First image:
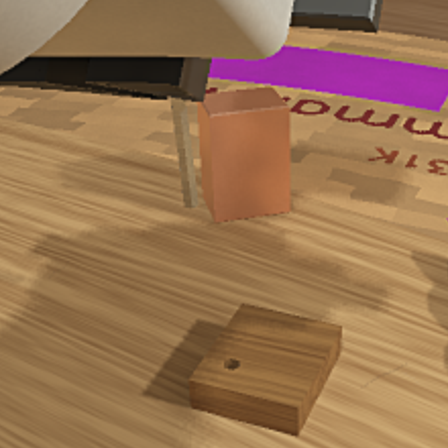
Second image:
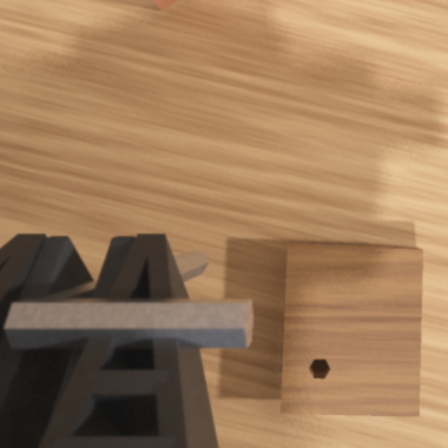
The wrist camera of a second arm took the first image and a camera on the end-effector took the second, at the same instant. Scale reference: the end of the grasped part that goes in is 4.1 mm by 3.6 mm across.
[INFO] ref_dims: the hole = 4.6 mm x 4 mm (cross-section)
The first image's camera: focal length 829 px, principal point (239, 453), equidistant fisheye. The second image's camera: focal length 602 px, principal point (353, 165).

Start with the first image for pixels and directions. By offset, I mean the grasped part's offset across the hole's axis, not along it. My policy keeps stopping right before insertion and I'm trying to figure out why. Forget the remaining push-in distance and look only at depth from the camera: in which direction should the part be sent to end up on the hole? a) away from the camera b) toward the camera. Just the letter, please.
b
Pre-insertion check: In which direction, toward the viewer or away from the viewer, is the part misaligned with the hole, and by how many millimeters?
Away from the viewer, 30 mm
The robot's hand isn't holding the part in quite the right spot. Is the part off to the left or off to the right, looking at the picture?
It's off to the left.
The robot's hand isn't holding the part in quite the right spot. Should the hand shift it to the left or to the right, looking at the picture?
It should shift it to the right.
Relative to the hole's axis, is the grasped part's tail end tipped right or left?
Left
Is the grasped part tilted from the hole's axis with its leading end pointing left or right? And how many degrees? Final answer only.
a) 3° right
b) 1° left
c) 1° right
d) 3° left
a
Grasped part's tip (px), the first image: (191, 205)
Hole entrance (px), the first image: (231, 364)
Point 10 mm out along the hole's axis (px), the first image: (230, 332)
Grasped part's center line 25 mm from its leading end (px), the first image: (180, 117)
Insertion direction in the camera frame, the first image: [0.03, 0.70, 0.72]
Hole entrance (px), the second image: (319, 368)
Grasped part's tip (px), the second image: (196, 262)
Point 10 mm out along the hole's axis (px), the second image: (318, 381)
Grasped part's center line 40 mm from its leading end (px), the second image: (86, 306)
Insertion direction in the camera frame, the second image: [-0.04, 0.09, 1.00]
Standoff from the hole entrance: 0.029 m
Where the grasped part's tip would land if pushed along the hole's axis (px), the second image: (227, 251)
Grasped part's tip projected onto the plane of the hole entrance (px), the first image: (198, 298)
